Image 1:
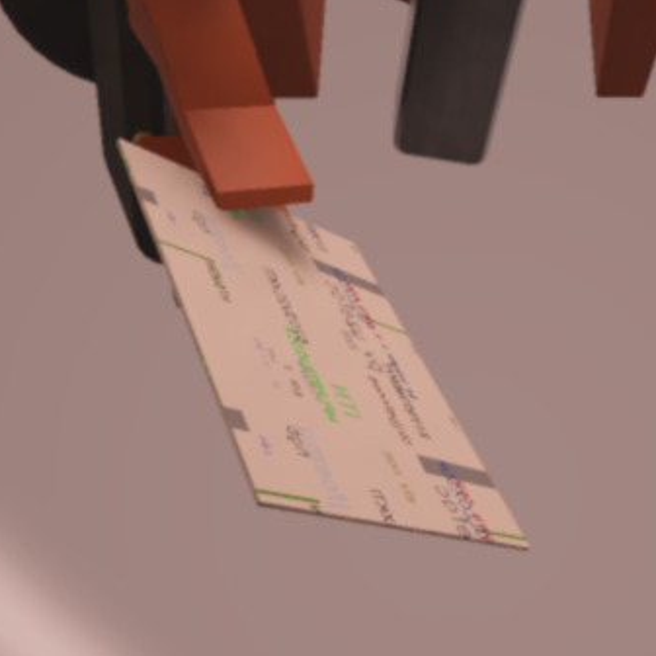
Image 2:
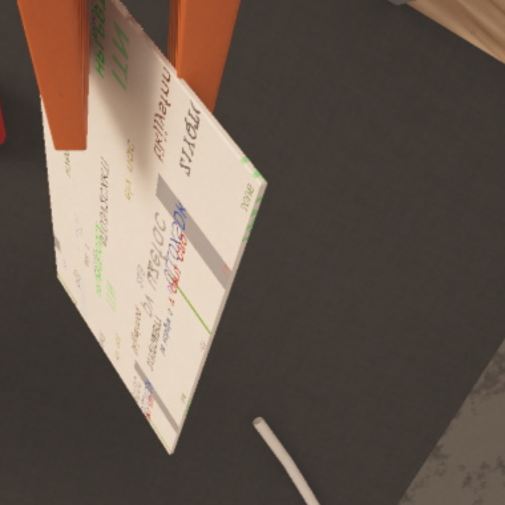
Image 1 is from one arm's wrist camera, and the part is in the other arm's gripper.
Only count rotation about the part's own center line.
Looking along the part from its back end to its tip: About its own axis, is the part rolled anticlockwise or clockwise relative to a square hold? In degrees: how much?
30° anticlockwise
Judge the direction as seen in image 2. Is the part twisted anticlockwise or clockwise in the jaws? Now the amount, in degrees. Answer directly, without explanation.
30° anticlockwise
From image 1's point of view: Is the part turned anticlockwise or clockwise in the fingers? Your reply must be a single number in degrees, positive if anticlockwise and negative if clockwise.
-30
